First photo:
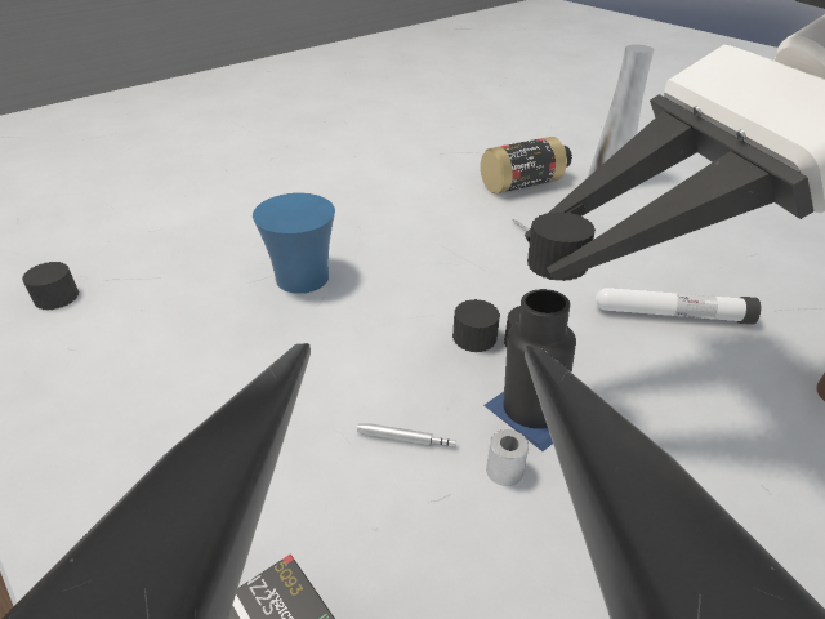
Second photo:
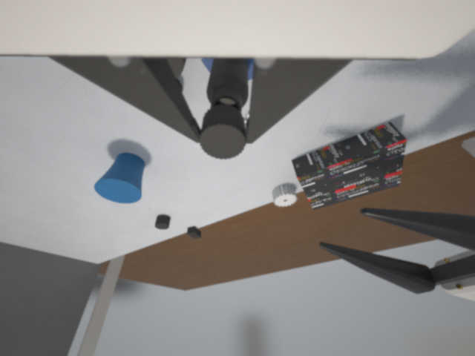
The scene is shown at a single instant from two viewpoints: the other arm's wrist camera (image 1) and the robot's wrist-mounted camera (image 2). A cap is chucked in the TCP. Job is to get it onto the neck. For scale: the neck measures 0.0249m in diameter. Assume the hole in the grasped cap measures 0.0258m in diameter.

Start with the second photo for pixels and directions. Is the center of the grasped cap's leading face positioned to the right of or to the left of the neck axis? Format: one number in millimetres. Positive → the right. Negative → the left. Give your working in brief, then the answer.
Leading end at [223, 123], neck at [225, 110]
Gap along the axis ≈ 21.4 mm
Pushed straight on, it lands at [225, 105]
Its miss has a component of 0.8 px to the left
Scale that way ≈ 1.3 px/mm
Offset = 0.8 / 1.3 = 0.6 mm
So: -0.6
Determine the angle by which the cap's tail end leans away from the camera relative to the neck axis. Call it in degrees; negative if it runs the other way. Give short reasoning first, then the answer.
If it were straight, the cap would be seen about 38° from end-on
It's seen about 36° from end-on
Its tail end leans 38 - 36 = 2° nearer to the camera, so its leading end points further from the camera
So: -2
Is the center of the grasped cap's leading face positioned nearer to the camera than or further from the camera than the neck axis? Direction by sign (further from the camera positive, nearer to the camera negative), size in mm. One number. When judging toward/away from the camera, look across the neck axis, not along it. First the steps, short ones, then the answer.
The second photo: leading end at [223, 123], neck at [225, 110]
The first photo: leading end at [557, 264], neck at [545, 301]
Let g be the gap along the axis, d the offset away from the second photo's camera, and s the offset to the right in the second photo
s ≈ -0.6 mm
In the second photo it looks 8.6 mm out along the axis: 0.56 g + 0.83 d = 8.6
In the first photo it looks 18.7 mm out along the axis: 0.83 g - 0.14 d - 0.54 s = 18.7
Solving: g = 21.4 mm, d = -4.1 mm
So: -4.1
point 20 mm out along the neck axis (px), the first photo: [549, 267]
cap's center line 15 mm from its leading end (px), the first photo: [561, 237]
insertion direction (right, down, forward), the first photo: [0.04, 0.80, 0.59]
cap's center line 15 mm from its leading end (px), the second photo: [223, 137]
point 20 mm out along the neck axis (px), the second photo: [224, 126]
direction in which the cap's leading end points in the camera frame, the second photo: [-0.01, -0.78, 0.62]
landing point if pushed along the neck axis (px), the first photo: [553, 300]
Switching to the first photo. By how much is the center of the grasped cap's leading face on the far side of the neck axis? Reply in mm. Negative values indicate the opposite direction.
1.7
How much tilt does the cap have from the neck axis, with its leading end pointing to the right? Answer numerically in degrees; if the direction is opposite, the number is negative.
-2
